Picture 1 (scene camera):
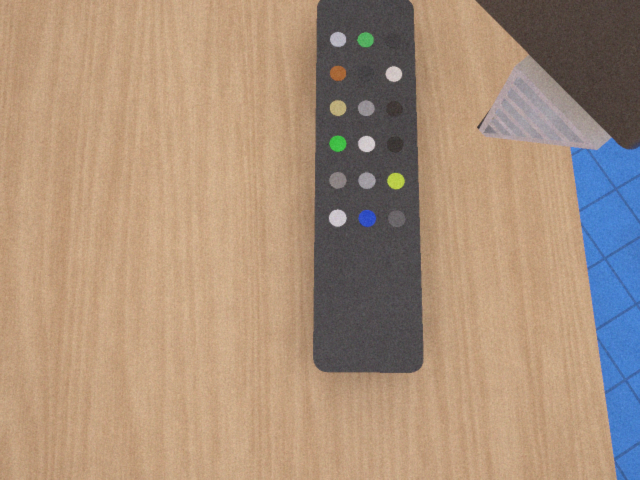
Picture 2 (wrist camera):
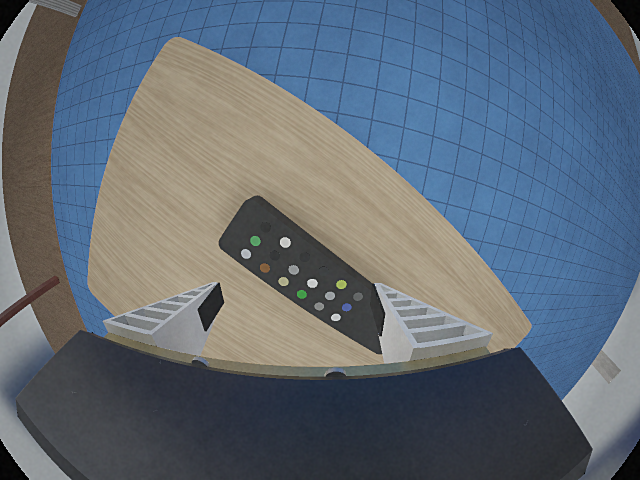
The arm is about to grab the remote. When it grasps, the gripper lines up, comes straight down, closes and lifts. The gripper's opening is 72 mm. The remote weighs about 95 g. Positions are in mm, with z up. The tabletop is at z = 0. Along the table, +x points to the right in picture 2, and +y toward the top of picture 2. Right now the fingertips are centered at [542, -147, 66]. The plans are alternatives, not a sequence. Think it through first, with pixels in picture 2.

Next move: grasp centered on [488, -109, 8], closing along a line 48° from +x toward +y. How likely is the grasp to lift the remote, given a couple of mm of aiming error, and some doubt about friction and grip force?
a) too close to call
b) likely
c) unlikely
Open fingertips: [198, 234] and [254, 154]
Their height above the table: 8 mm
Way in: clear.
Between the pads: nothing. They close 9 mm to the side of it.
Answer: c

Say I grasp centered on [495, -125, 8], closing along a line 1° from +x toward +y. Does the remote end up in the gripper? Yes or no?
Open fingertips: [192, 220] and [285, 217]
Their height above the table: 8 mm
Way in: a finger hits the remote at [285, 224].
Answer: No

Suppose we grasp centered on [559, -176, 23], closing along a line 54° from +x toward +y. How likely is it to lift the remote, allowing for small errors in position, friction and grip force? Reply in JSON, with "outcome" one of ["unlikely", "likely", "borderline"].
Open fingertips: [298, 329] and [361, 259]
Their height above the table: 23 mm
Way in: clear.
Between the pads: nothing. They close 6 mm short of it.
Answer: {"outcome": "unlikely"}
